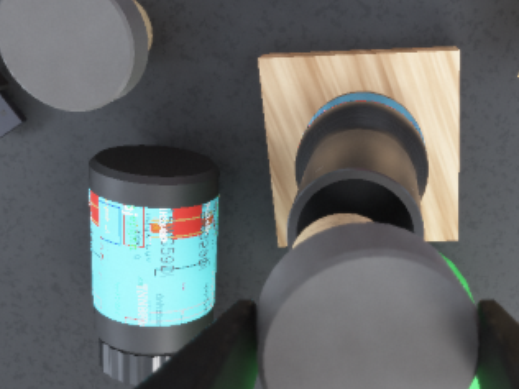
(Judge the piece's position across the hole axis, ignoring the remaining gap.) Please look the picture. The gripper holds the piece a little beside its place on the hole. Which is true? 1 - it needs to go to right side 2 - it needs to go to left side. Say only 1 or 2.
1
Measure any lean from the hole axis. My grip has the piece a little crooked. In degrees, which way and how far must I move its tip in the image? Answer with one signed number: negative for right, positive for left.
-9°
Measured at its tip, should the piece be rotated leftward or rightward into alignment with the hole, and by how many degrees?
Rightward, 9°
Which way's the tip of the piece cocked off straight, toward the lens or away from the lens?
Away
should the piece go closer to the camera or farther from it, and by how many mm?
closer to the camera, 1.9 mm
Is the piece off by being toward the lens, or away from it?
Away from the lens, 1.9 mm.
